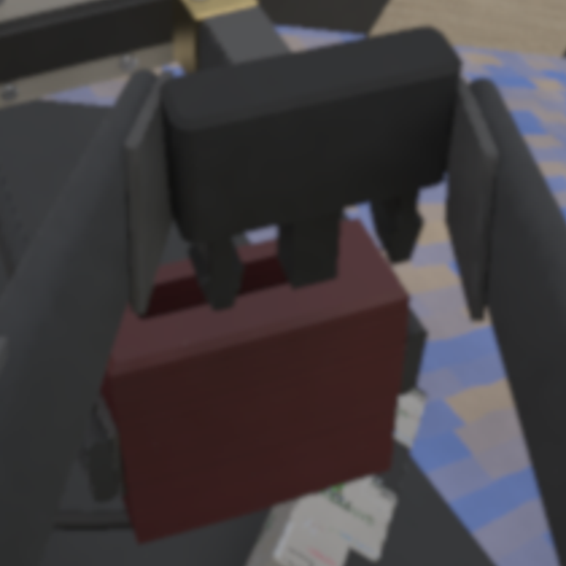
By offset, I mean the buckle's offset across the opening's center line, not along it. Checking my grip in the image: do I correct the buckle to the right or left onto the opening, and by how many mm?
Left, 12 mm
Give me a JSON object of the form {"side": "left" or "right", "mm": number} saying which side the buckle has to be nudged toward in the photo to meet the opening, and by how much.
{"side": "left", "mm": 12}
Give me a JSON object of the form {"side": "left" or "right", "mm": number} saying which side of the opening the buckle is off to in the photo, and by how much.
{"side": "right", "mm": 12}
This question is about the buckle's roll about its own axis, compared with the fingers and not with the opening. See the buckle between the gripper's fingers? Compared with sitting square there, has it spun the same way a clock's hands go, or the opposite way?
It has spun the opposite way to a clock's hands, by 21°.
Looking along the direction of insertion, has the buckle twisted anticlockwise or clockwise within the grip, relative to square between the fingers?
anticlockwise
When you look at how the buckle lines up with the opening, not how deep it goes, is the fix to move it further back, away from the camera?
Yes
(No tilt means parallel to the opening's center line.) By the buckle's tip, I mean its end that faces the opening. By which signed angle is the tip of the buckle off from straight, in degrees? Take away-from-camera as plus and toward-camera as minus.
+6°
